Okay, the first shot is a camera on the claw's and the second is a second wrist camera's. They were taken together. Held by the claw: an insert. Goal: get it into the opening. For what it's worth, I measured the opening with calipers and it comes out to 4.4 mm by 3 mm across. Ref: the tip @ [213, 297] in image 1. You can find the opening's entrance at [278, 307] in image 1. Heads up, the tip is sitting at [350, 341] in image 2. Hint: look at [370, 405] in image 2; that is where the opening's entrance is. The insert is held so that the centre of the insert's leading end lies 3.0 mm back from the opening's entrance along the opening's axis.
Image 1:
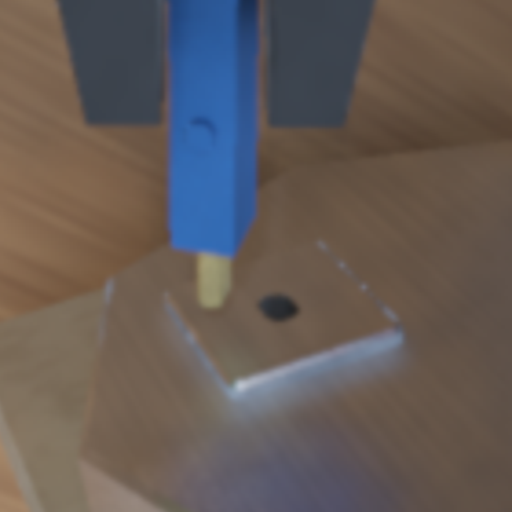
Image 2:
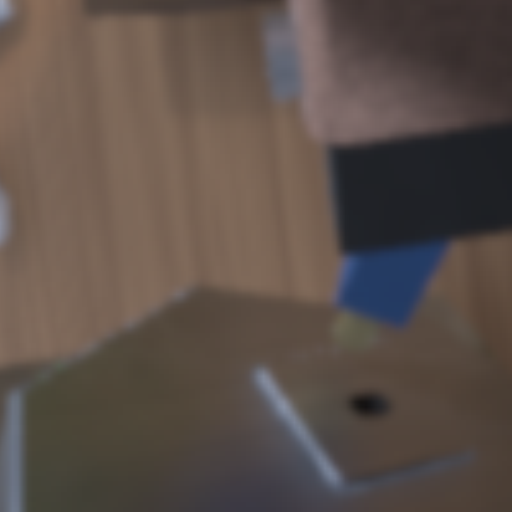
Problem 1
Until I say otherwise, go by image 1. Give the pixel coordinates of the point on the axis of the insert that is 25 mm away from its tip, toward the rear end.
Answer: [215, 28]
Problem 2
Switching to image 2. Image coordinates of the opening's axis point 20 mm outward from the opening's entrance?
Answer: [446, 243]
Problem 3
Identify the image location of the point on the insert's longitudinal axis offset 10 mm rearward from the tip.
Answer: [384, 273]
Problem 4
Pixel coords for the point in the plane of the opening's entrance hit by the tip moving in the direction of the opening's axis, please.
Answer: [340, 364]
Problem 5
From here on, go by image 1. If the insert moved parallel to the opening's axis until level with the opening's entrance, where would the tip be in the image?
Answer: [218, 327]
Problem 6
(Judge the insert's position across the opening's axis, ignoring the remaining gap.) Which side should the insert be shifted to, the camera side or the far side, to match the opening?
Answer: The far side, 2 mm.
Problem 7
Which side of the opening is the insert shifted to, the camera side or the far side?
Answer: The camera side, 2 mm.
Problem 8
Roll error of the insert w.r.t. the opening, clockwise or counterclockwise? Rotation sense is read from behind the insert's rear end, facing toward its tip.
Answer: clockwise
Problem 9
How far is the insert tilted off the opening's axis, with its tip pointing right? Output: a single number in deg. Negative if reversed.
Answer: -9
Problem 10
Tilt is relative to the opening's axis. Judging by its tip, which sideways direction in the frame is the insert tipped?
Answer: Left
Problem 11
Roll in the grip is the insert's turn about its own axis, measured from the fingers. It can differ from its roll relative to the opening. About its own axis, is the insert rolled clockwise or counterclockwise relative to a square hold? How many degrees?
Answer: Can't tell exactly from this view: probably between 36° clockwise and 3° clockwise. A closer look or another angle would help.
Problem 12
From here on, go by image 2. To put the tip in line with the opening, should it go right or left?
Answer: right
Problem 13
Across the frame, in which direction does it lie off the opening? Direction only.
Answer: left
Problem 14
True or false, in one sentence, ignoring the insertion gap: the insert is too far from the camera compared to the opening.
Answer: True, it is too far from the camera.
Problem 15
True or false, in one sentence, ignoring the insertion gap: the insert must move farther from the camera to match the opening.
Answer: False, it must not move farther from the camera.
